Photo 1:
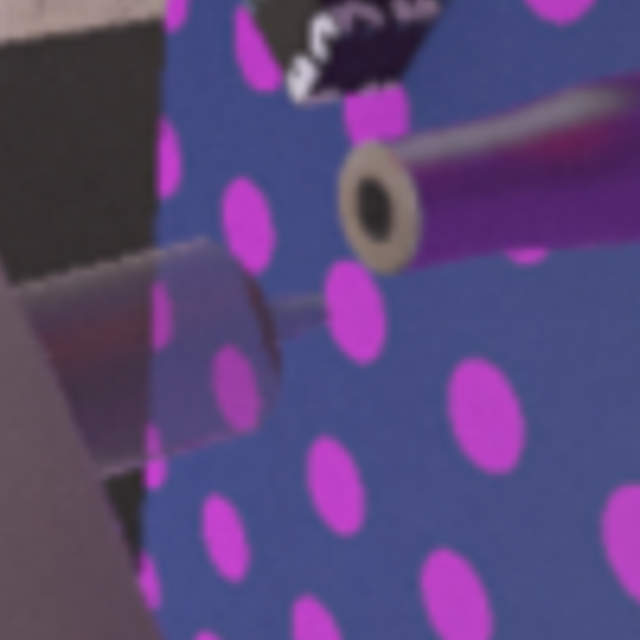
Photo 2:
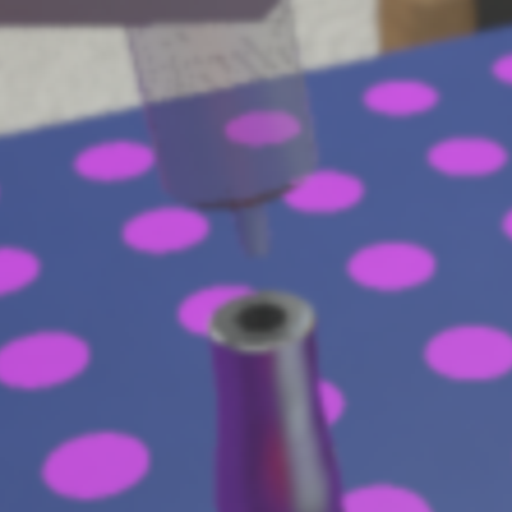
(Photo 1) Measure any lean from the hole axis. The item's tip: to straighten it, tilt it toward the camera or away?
Toward, by 4°.
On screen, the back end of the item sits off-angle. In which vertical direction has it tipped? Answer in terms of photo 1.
Down
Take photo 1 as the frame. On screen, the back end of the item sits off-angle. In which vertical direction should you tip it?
Up
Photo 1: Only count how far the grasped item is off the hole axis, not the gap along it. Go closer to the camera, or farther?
Closer.
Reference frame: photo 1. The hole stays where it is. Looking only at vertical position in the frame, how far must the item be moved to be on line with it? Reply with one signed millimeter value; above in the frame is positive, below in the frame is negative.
+8.2 mm
